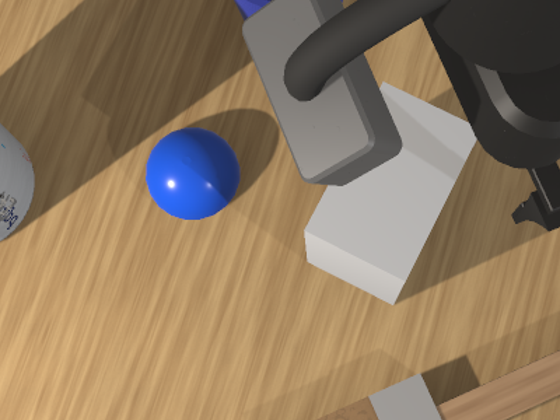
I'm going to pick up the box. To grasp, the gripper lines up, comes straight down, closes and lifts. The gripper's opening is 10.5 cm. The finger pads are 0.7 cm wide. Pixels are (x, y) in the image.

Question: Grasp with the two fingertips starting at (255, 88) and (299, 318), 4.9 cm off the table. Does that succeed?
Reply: No
